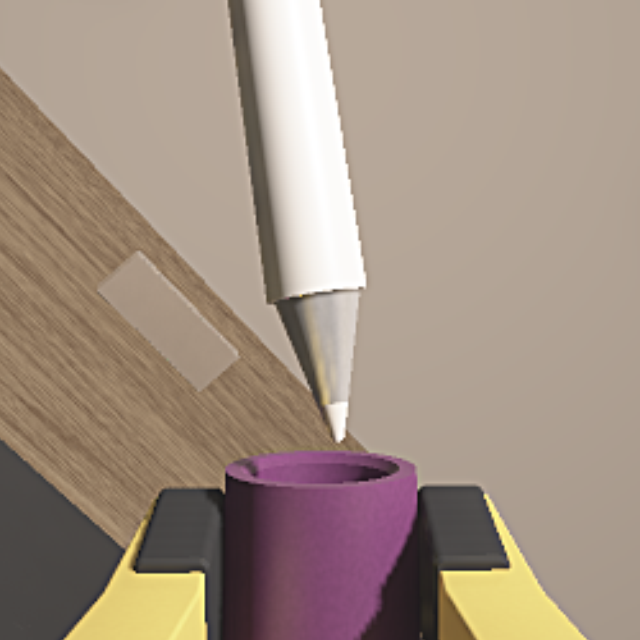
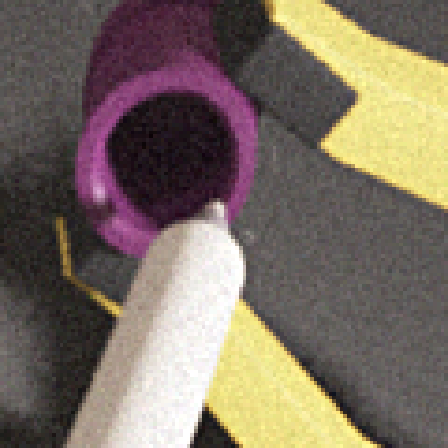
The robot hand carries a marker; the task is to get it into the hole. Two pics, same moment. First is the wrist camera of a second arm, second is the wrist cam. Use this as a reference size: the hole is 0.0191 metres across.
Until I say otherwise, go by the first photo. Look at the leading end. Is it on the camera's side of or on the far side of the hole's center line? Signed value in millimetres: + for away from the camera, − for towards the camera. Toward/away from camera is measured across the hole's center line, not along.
-8

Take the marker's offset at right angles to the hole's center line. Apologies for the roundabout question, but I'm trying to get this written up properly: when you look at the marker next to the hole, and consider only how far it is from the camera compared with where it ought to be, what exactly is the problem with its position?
It's too close to the camera

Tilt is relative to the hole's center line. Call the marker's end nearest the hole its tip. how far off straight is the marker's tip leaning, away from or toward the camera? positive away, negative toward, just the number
-4.9°

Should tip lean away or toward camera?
away

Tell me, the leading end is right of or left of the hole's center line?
Right

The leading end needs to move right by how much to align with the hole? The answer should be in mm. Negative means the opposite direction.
-2
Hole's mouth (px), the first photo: (320, 467)
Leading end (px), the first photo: (338, 441)
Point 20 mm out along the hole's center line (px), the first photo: (319, 313)
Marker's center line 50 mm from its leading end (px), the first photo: (283, 72)
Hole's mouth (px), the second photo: (164, 169)
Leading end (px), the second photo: (216, 206)
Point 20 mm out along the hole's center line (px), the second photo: (157, 230)
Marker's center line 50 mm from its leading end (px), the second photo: (141, 407)
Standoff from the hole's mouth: 5 mm
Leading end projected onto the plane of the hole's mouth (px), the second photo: (217, 193)
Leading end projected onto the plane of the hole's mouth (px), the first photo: (338, 479)

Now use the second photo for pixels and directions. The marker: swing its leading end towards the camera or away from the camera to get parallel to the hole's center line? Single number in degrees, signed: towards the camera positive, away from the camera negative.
-3.3

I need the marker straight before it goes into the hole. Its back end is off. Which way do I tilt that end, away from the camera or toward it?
Toward the camera.

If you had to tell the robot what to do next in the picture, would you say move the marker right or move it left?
I'd say move it left.

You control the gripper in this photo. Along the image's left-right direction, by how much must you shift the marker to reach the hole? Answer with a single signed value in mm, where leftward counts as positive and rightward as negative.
+8 mm
